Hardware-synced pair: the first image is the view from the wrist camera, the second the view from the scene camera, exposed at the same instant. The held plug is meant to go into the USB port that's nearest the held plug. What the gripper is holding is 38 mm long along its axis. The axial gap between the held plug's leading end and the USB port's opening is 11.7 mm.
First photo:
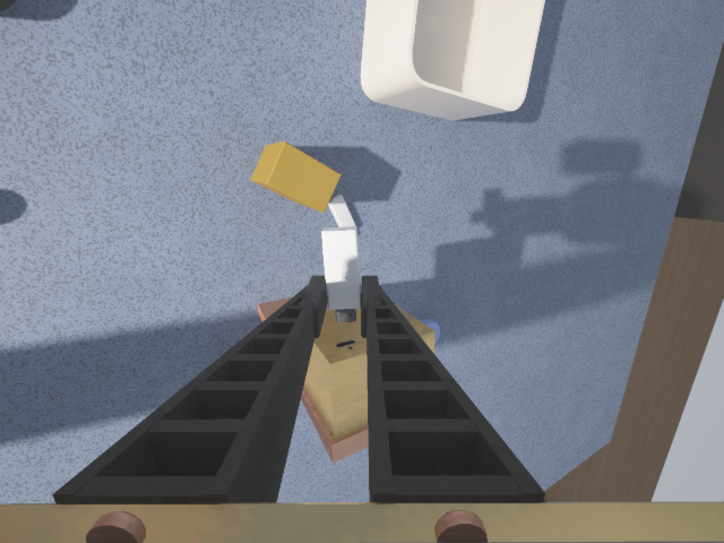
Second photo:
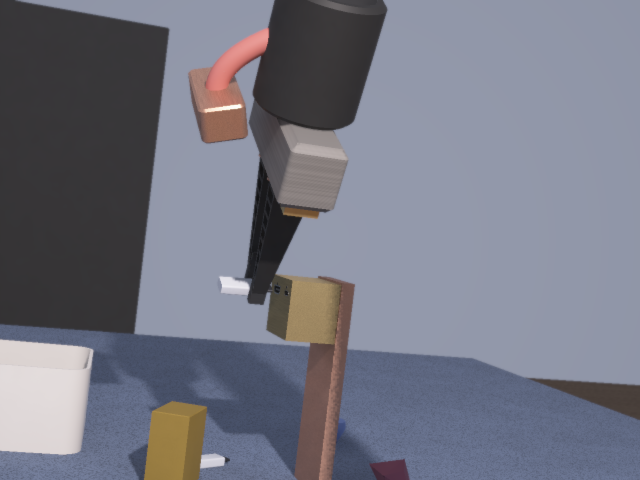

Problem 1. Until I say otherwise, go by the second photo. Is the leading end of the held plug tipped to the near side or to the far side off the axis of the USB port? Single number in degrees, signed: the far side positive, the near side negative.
2

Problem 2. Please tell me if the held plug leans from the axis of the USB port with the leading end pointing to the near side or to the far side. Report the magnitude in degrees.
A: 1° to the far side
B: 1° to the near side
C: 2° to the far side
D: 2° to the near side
C

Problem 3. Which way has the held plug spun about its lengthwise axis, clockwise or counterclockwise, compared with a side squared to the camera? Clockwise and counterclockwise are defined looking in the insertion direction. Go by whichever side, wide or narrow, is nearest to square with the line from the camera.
clockwise

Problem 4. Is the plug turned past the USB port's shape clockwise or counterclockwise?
clockwise

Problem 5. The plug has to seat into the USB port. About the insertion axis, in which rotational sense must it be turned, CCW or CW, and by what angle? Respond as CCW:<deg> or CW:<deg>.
CCW:28

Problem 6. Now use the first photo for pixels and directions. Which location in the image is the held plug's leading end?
[346, 321]

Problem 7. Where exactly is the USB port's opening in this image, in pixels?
[345, 343]

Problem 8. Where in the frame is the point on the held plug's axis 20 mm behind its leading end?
[342, 274]

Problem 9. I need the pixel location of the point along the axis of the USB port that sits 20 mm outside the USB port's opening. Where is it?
[344, 300]

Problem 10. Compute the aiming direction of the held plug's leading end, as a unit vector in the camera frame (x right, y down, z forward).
[0.05, 0.95, 0.31]

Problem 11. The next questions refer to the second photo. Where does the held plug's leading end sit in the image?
[271, 288]

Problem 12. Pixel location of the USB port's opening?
[286, 293]

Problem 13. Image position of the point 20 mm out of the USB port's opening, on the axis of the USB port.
[259, 290]

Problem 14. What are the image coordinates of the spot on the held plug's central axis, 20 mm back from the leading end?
[244, 286]

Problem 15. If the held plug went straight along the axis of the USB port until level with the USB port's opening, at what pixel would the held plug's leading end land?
[286, 290]

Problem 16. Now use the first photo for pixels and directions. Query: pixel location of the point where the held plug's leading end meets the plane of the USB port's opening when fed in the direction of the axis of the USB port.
[347, 346]

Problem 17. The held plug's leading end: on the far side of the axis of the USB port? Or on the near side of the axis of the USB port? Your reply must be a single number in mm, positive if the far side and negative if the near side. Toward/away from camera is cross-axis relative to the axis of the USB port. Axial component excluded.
-2

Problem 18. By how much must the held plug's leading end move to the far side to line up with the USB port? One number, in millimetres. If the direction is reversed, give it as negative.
2
